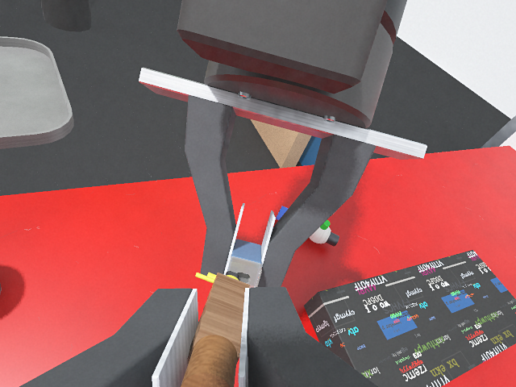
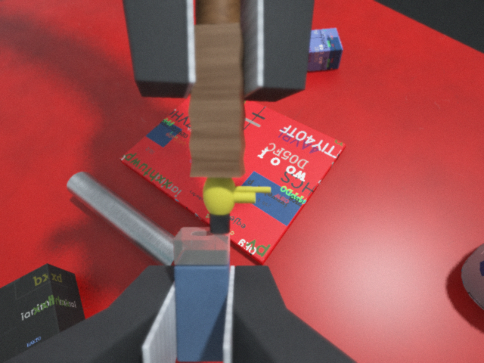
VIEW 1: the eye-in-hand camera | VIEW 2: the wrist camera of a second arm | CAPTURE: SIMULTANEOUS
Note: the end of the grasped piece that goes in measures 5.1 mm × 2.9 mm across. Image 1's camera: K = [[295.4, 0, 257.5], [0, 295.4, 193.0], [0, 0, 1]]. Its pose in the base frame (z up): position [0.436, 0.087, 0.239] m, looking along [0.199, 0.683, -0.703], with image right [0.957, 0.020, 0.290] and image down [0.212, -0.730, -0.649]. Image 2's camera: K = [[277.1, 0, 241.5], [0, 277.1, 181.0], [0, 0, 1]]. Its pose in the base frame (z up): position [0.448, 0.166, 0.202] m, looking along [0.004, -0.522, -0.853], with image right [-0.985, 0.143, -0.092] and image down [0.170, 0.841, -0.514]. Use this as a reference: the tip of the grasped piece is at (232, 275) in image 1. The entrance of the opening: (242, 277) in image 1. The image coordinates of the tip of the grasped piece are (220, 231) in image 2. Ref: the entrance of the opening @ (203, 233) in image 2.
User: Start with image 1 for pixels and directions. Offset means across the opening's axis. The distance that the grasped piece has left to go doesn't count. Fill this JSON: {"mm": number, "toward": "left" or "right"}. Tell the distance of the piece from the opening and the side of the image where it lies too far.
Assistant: {"mm": 4.1, "toward": "left"}

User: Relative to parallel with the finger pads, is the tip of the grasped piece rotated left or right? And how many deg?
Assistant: 0°

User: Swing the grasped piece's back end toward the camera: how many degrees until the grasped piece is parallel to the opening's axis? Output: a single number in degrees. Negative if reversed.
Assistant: -1

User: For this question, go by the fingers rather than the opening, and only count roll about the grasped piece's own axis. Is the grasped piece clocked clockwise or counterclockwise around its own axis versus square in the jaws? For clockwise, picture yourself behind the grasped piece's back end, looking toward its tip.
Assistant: Clockwise

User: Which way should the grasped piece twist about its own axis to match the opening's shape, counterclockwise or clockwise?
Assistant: Counterclockwise

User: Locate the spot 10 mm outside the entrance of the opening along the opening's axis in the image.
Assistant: (241, 289)

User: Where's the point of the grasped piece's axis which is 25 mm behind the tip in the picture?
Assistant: (225, 308)

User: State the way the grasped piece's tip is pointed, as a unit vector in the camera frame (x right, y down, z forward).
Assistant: [0.00, -0.11, 0.99]

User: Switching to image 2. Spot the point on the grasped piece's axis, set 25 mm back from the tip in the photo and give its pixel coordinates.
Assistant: (219, 128)

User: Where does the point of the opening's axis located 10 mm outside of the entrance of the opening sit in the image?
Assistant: (202, 193)

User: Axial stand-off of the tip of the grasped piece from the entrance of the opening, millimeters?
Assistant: 0.4 mm

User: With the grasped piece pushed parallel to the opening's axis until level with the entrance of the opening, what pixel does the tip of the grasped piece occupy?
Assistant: (220, 233)

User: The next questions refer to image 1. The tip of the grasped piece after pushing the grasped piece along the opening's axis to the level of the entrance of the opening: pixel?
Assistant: (232, 274)
